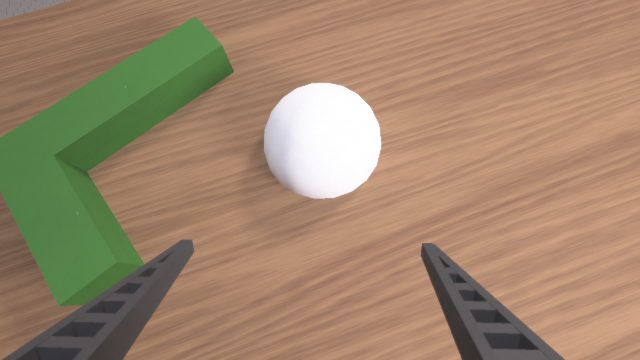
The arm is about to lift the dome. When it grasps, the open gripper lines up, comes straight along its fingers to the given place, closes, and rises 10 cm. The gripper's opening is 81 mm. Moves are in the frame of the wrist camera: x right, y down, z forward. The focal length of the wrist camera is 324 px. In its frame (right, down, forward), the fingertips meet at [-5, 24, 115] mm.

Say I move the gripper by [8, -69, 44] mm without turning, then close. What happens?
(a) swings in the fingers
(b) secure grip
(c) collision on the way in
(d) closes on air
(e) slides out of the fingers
d
